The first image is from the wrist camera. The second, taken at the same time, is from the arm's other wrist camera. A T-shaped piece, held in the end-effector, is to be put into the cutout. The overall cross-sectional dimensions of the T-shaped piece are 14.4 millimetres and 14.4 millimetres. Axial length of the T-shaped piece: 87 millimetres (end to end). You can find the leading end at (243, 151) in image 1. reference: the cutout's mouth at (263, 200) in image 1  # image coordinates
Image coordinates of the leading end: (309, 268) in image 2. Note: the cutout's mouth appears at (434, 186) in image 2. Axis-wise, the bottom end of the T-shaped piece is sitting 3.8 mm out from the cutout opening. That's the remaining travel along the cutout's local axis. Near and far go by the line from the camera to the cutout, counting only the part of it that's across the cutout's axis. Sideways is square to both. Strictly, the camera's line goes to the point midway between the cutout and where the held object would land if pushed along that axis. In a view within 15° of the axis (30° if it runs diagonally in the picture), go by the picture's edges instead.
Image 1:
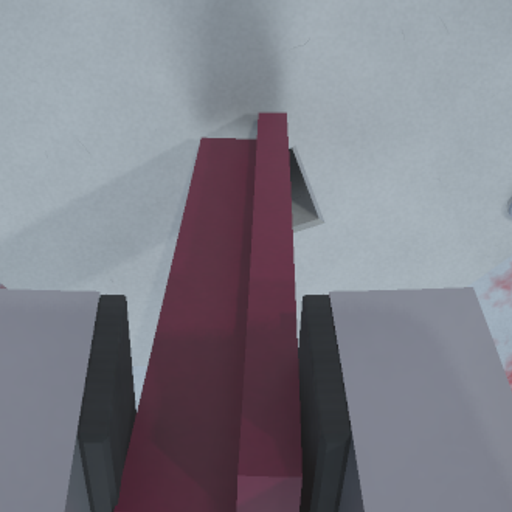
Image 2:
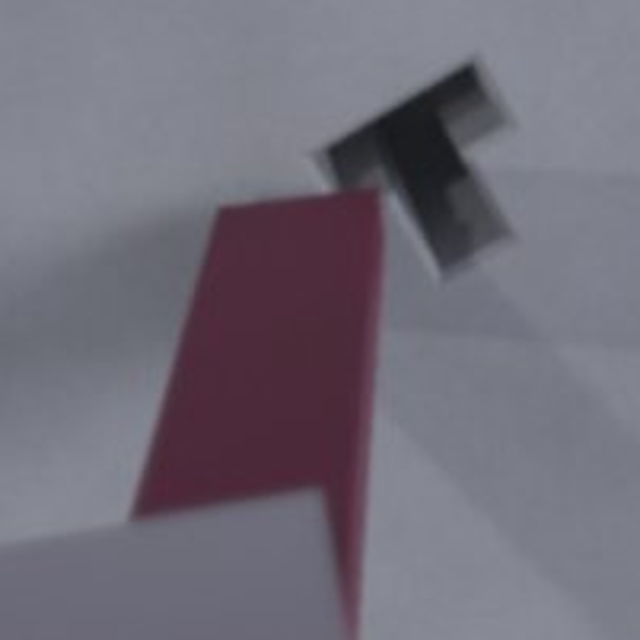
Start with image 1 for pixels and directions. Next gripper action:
Swing the T-shaped piece's rear end 3° right and 10° farther from the camera, pivoting on its leading end. Roll it 21° counterclockwise, as seen from its rear end. Move the T-shaped piece 3.0 mm right and 12.8 mm farther from the camera. Then guide it straight in.
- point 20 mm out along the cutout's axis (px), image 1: (269, 268)
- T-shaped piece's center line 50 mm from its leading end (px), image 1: (228, 303)
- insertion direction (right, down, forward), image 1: [0.00, -0.47, 0.88]
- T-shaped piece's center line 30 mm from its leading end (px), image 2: (280, 457)
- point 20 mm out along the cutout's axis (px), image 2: (474, 271)
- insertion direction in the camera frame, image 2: [0.00, -0.47, 0.88]
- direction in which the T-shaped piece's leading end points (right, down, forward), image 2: [0.15, -0.55, 0.82]
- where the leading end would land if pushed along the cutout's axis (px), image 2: (306, 252)
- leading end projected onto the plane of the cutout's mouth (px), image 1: (242, 140)
